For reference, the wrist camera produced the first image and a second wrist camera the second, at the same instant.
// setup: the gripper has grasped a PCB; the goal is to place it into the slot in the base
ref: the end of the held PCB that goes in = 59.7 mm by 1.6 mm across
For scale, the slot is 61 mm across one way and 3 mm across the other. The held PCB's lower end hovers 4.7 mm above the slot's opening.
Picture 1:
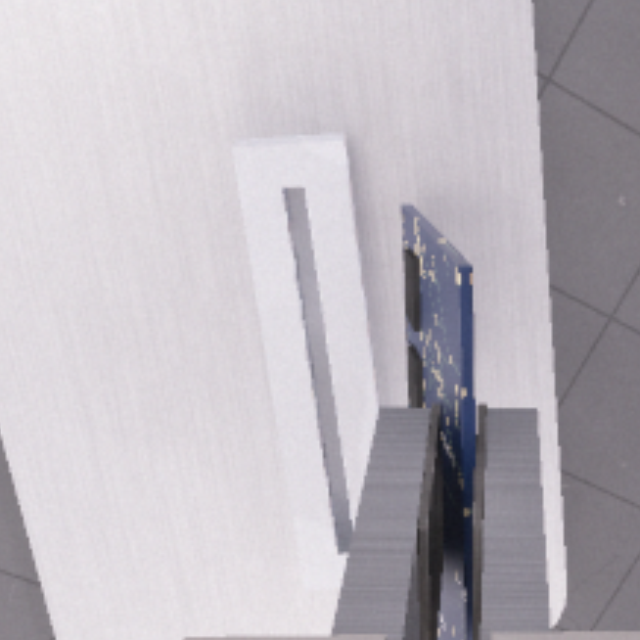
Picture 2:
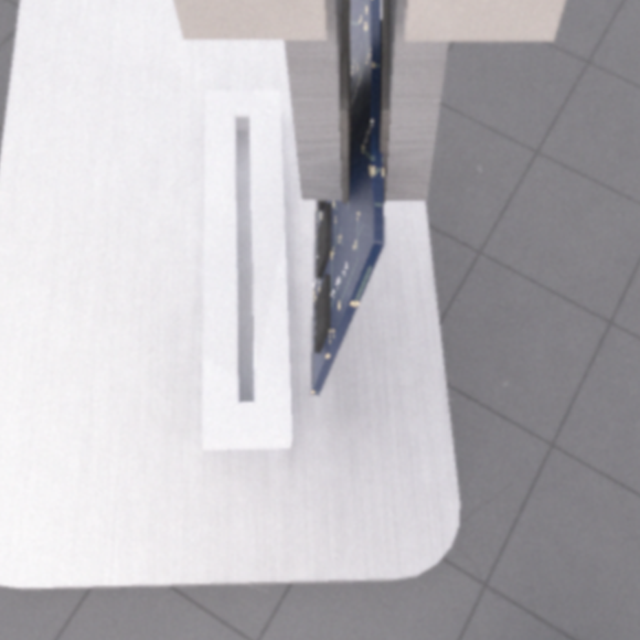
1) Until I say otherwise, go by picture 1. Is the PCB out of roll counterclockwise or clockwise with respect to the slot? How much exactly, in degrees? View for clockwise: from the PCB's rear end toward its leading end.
4 degrees clockwise
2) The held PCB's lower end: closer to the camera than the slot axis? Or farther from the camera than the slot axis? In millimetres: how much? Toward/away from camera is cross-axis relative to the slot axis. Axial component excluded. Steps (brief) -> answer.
Picture 1: leading end at (412, 397), slot at (322, 382)
Picture 2: leading end at (318, 246), slot at (244, 247)
Let g be the gap along the axis, d the offset away from picture 1's camera, and s the offset to the right in picture 1
s ≈ 13.8 mm
In picture 1 it looks 0.7 mm out along the axis: 0.36 g + 0.93 d - 0.1 s = 0.7
In picture 2 it looks 0.4 mm out along the axis: 0.45 g - 0.89 d - 0.09 s = 0.4
Solving: g = 4.6 mm, d = 0.5 mm
So: 0.5 mm farther
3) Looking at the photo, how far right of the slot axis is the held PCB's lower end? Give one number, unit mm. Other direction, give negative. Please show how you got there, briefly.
Leading end at (412, 397), slot at (322, 382)
Gap along the axis ≈ 4.7 mm
Pushed straight in, it lands at (412, 387)
Its miss has a component of 90.0 px right
Scale that way ≈ 6.5 px/mm
Offset = 90.0 / 6.5 = 13.8 mm
So: 13.8
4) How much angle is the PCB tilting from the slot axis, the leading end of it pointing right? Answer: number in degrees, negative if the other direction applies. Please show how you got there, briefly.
Leading end at (412, 397)
50 mm back along its center line: (469, 520)
If it were straight, that would be at (425, 554)
The difference has a component of 42.6 px right
At about 8.68 px/mm, that's 42.6 / 8.68 = 4.9 mm
Its rear end leans asin(4.9 / 50) = 6° that way, so its leading end points left
So: -6
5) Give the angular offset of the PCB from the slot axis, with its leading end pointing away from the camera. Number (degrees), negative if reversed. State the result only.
5
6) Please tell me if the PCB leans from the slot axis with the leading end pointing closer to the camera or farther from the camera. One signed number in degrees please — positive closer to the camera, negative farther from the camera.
-5
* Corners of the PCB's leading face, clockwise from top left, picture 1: (401, 210), (411, 210), (423, 566), (413, 567)
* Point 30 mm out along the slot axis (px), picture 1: (312, 462)
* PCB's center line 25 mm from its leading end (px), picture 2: (343, 170)
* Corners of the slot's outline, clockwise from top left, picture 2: (235, 115), (250, 115), (255, 402), (238, 402)
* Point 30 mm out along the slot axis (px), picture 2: (246, 166)
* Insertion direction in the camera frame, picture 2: [-0.04, 0.52, 0.85]
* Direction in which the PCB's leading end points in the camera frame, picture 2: [-0.14, 0.58, 0.80]
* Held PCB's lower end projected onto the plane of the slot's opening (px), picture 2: (316, 257)
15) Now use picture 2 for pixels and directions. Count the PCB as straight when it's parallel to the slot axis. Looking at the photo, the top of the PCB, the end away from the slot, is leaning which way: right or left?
right
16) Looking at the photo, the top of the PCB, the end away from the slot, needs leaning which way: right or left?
left
